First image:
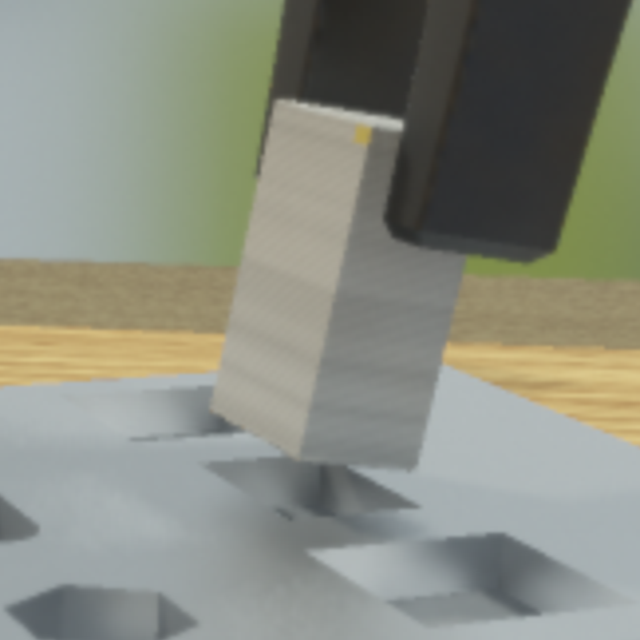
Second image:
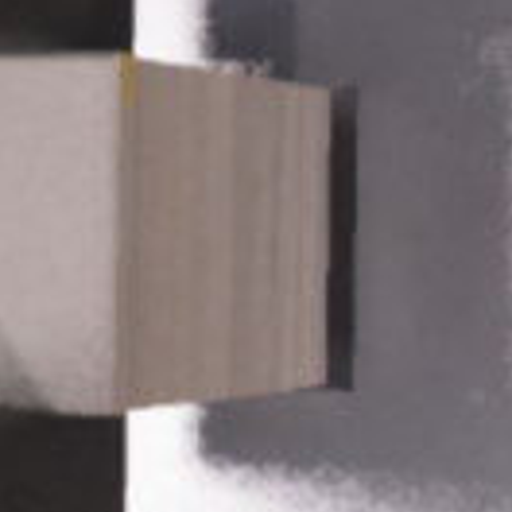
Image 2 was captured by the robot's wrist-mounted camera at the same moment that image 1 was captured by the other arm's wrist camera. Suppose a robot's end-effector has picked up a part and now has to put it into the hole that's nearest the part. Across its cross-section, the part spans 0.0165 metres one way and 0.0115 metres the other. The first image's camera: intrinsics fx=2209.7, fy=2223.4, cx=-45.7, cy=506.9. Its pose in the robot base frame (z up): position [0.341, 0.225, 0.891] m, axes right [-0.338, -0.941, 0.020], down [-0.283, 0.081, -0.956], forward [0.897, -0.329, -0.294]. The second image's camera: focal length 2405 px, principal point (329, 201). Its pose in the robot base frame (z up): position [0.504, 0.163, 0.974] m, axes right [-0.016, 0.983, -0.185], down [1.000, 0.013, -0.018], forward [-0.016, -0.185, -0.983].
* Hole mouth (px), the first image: (306, 484)
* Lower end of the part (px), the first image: (309, 442)
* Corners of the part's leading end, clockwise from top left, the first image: (209, 412), (320, 424), (415, 473), (297, 461)
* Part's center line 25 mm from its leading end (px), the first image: (374, 154)
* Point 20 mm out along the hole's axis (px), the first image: (322, 256)
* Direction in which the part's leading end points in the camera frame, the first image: [-0.18, 0.96, 0.23]
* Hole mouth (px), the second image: (248, 236)
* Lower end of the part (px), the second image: (234, 235)
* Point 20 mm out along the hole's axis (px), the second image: (162, 235)
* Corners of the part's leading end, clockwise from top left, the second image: (144, 91), (331, 90), (327, 384), (139, 376)
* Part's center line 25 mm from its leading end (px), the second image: (29, 232)
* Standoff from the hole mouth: 4 mm
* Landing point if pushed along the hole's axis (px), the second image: (249, 235)
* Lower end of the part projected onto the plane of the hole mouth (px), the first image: (306, 484)
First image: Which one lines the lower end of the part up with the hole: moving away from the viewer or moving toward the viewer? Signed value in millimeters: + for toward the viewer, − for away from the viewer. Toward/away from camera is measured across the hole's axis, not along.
0
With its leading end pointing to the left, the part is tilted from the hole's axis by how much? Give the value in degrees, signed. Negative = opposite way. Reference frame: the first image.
+8
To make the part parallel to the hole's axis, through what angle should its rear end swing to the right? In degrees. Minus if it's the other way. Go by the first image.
-8
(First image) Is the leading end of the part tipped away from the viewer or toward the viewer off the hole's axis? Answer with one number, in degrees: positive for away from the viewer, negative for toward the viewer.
-5
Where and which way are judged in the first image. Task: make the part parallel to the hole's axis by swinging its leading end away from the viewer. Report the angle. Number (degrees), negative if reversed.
+5
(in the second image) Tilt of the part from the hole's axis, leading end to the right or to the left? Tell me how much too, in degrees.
Right, 10°
